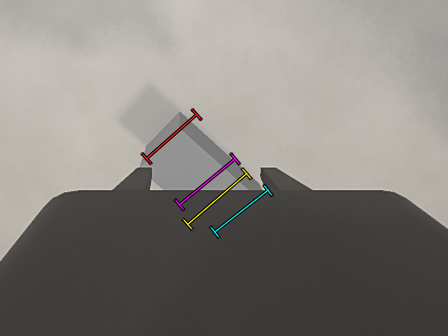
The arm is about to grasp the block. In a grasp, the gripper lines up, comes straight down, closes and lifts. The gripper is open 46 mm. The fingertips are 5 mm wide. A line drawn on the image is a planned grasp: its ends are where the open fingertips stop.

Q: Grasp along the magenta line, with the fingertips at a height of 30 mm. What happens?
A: It's held firmly, and lifts cleanly.
